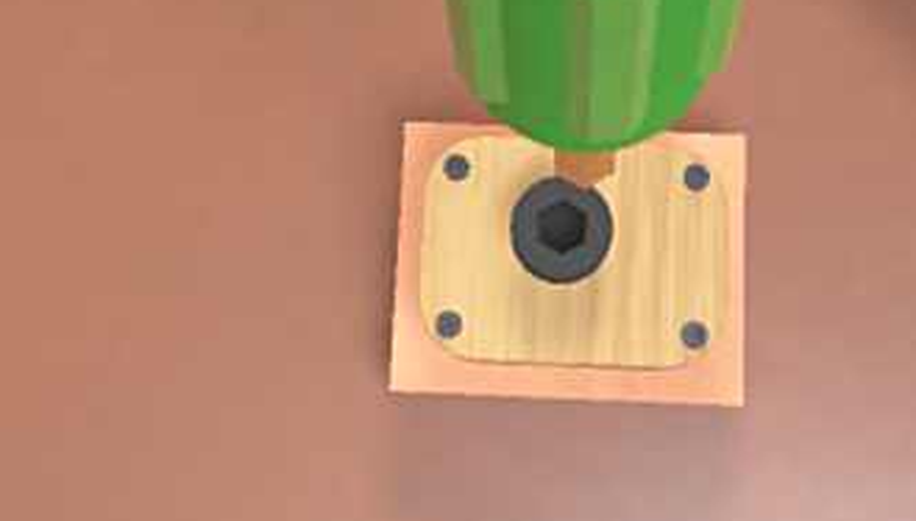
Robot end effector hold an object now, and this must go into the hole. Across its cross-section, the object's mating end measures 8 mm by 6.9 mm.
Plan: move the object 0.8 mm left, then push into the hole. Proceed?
No. Swing the object's upper end 11° down in the image, pivoting on its tip. Turn it 2° clockwise, as seen from its upper end. Then make that move, and push it straight in.
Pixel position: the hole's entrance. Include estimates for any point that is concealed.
(562,227)
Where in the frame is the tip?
(584,157)
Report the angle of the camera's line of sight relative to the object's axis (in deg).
18
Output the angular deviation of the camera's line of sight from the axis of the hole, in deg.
5
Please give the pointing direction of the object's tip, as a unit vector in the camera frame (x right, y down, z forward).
[0.03, 0.45, 0.89]
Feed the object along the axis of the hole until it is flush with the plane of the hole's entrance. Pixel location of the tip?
(567,227)
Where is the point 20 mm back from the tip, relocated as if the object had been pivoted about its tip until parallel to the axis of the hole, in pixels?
(590,131)
